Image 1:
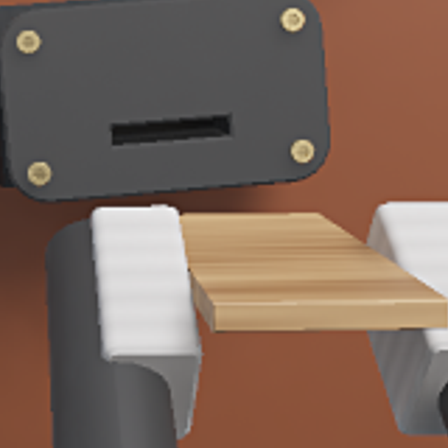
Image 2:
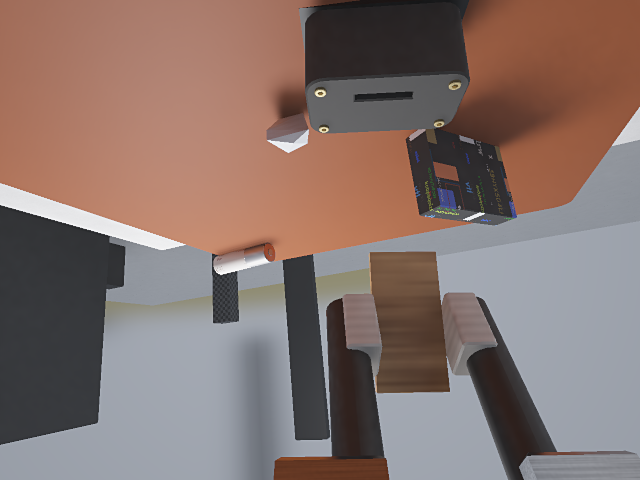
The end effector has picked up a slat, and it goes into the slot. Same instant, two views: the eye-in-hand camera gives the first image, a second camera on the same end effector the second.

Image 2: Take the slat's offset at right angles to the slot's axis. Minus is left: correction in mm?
-2.0 mm
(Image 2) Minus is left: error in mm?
2.0 mm
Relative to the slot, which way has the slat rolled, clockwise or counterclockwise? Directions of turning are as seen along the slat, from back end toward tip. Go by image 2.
Clockwise
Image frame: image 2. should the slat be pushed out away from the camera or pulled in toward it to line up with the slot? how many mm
pushed out away from the camera, 4.4 mm
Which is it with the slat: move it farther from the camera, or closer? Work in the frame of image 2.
Move it farther from the camera, 4.4 mm.
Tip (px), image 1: x=234, y=224
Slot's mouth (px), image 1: x=170, y=131
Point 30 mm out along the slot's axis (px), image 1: x=201, y=154
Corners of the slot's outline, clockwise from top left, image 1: x=111, y=127, x=229, y=117, x=230, y=136, x=112, y=146
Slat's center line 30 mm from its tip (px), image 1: x=301, y=287
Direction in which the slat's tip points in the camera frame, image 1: [-0.01, -0.04, 1.00]
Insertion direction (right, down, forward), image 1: [-0.01, -0.04, 1.00]
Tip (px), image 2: x=401, y=252
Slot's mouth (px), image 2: x=383, y=96
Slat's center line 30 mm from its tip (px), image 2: x=409, y=356
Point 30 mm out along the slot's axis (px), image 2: x=389, y=173
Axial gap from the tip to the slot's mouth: 58.6 mm
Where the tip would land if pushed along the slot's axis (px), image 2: x=389, y=88
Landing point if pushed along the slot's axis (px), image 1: x=165, y=158
